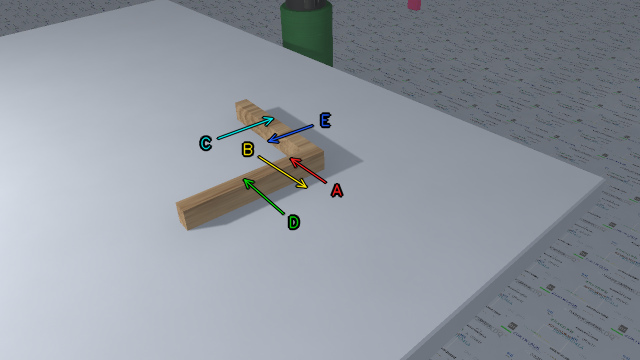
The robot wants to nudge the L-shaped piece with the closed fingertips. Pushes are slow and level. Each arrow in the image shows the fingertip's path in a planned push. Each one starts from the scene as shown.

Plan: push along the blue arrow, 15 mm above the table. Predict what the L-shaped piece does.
It slides, and turns counterclockwise by about 5° (seen from above).

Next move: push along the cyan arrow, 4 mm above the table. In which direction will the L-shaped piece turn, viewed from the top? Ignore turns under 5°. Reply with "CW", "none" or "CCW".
CW

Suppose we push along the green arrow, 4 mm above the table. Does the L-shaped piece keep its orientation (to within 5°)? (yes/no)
no
